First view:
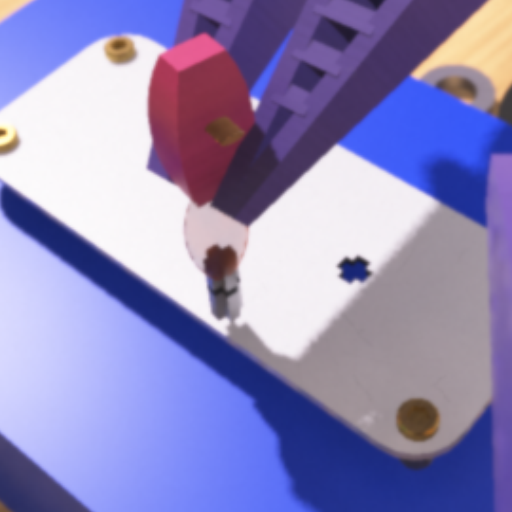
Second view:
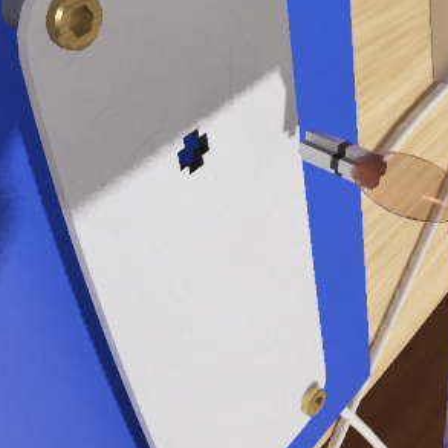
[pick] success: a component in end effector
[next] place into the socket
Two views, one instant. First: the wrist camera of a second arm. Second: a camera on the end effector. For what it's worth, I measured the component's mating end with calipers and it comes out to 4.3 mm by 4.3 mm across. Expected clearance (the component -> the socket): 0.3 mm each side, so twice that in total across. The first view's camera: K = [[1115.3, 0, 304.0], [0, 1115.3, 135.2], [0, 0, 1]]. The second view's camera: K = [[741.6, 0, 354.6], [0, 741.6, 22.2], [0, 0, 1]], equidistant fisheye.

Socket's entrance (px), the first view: (354, 269)
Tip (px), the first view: (227, 310)
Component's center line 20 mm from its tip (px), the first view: (213, 209)
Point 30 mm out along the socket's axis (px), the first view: (352, 128)
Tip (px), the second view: (308, 143)
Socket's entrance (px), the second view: (193, 151)
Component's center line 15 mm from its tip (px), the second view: (401, 183)
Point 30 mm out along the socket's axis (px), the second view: (427, 231)
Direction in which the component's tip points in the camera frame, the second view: [-0.81, -0.25, 0.52]
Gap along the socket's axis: 3 mm
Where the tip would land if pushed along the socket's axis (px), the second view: (291, 138)
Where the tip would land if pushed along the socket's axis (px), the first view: (229, 322)
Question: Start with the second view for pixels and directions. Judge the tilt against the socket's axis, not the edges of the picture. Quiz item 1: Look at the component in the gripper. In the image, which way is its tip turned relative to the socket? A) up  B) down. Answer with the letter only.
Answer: A
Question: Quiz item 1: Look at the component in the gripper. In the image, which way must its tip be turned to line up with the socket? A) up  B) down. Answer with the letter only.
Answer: B
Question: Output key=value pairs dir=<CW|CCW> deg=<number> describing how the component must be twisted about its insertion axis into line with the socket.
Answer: dir=CCW deg=13
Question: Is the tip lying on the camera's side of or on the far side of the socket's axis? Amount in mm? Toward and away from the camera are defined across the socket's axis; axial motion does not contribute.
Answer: Far side, 19 mm
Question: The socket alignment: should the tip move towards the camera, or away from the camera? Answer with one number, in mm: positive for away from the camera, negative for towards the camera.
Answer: -19
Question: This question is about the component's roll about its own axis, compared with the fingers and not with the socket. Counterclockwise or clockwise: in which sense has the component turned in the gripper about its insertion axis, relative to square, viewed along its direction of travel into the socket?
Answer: Clockwise
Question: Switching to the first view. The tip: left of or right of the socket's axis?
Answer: Left
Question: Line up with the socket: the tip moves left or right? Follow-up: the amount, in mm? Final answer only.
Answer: Right, 19 mm
